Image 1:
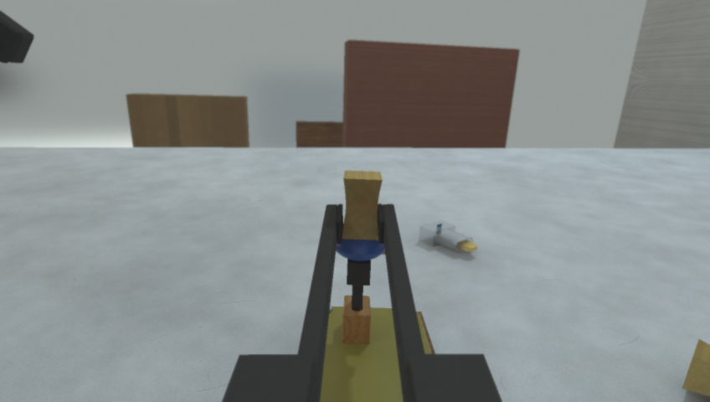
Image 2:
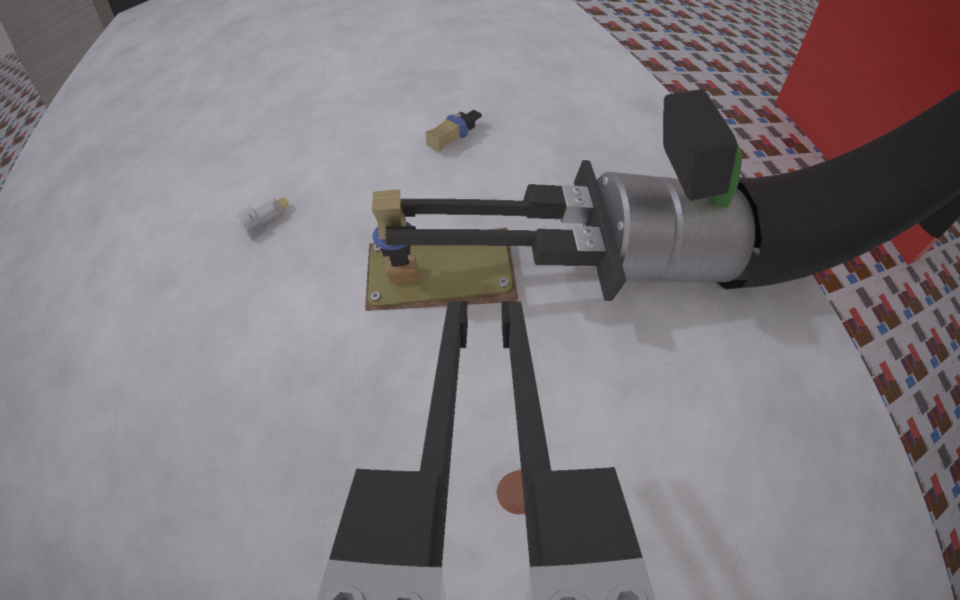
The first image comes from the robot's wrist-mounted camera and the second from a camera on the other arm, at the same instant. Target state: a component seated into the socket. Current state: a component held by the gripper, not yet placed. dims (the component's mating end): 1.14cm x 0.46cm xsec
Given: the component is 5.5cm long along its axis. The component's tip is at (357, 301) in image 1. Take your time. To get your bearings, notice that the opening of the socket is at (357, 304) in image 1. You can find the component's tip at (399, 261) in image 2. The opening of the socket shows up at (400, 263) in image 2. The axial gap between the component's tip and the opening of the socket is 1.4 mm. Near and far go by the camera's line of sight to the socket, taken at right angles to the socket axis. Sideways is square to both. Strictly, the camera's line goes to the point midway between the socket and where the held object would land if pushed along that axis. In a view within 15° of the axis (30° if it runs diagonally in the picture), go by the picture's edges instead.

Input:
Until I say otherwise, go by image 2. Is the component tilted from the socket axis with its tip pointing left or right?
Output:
Left
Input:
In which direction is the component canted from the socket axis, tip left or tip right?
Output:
Left
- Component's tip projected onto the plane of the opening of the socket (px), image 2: (400, 263)
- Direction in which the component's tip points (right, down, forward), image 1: [-0.04, 0.96, 0.28]
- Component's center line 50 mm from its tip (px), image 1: (362, 186)
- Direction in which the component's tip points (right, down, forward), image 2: [0.00, 0.54, 0.84]
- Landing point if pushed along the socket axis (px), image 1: (356, 304)
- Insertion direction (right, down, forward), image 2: [0.07, 0.52, 0.85]
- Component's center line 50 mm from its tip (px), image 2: (387, 205)
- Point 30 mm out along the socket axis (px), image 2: (389, 232)
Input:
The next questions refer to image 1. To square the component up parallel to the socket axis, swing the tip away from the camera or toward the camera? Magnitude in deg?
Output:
Toward, 4 degrees
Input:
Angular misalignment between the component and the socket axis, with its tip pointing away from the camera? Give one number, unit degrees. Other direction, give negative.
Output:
4
